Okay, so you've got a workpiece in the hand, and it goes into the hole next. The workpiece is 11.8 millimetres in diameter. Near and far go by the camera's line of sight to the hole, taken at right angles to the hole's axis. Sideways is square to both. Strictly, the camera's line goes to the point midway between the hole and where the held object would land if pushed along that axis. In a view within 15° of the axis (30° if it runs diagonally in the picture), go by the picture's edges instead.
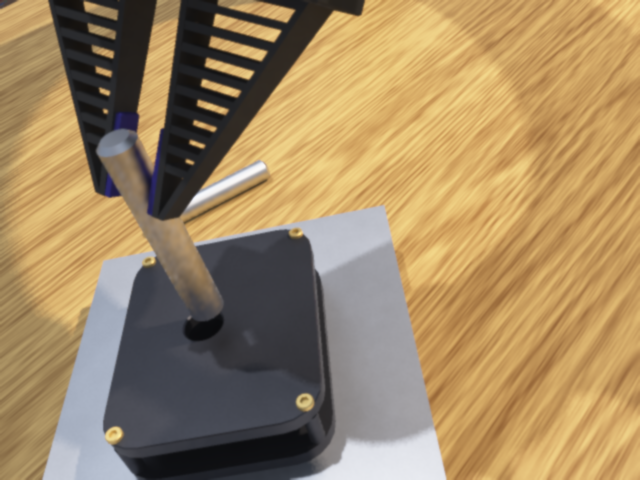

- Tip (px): [208, 310]
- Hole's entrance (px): [203, 324]
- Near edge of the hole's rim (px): [209, 337]
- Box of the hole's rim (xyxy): [183, 309, 222, 340]
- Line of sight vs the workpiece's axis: 48°
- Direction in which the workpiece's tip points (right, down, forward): [0.24, 0.72, 0.65]
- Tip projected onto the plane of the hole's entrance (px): [215, 324]

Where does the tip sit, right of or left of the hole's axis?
Right

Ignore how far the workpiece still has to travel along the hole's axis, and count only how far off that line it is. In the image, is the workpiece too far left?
No

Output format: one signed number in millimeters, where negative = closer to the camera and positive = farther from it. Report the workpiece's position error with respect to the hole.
-2.7

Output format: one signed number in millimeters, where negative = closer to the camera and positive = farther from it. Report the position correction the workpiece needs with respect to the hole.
2.7

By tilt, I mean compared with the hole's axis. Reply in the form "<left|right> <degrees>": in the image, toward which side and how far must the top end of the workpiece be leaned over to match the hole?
right 3

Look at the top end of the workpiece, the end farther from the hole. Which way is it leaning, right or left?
Left
